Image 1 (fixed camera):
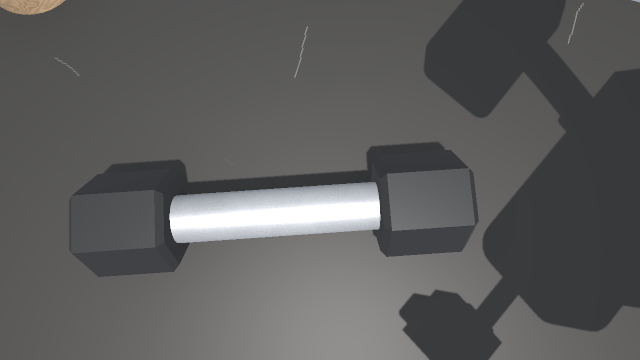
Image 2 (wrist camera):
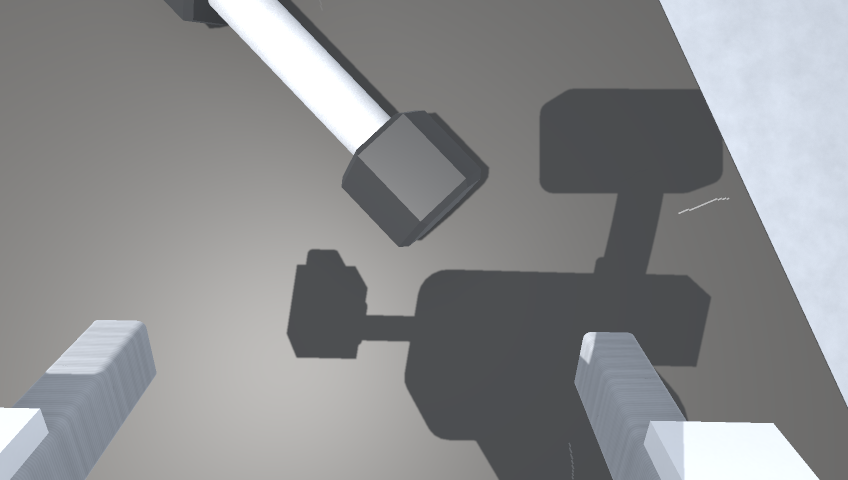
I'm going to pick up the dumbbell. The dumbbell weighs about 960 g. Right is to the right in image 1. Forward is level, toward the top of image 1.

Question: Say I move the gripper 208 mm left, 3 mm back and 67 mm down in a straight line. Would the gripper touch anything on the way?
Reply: No.
